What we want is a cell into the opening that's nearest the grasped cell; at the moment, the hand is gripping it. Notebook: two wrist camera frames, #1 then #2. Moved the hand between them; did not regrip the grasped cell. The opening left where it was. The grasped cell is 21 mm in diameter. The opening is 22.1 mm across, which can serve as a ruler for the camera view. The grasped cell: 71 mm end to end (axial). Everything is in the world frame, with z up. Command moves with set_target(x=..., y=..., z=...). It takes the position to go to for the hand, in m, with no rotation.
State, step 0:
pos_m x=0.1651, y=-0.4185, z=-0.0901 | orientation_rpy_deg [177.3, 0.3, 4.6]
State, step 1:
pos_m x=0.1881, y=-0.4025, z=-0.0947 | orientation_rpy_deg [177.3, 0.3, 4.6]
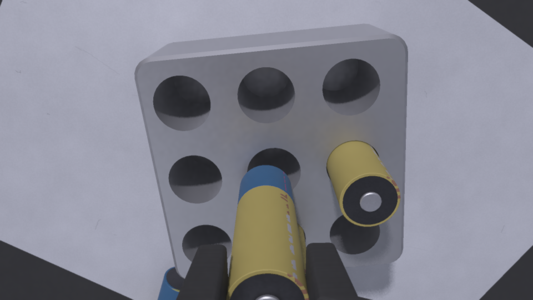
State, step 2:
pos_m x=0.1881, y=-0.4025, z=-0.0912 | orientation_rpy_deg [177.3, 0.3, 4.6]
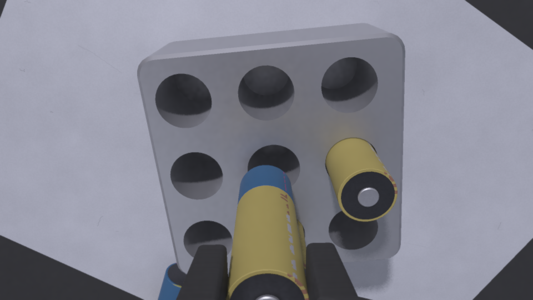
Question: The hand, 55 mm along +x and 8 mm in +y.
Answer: set_target(x=0.2431, y=-0.3945, z=-0.0912)
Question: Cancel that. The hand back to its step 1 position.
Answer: set_target(x=0.1881, y=-0.4025, z=-0.0947)
